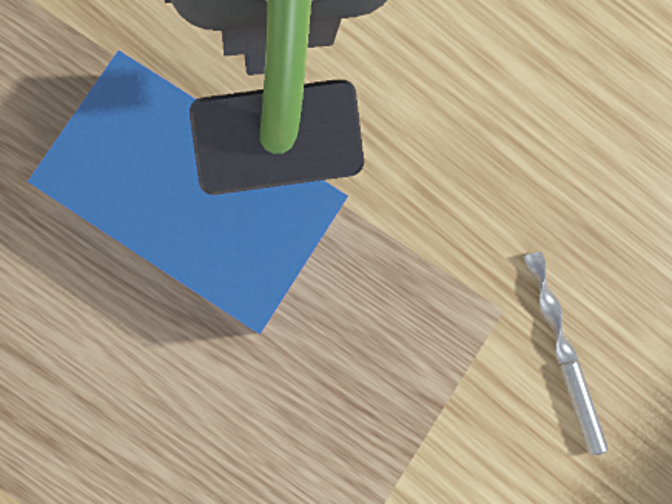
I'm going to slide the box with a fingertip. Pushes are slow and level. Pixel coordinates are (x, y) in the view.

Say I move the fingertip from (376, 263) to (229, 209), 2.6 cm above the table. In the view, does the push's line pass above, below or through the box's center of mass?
Through it

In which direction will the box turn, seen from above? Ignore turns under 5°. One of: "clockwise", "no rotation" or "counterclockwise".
no rotation
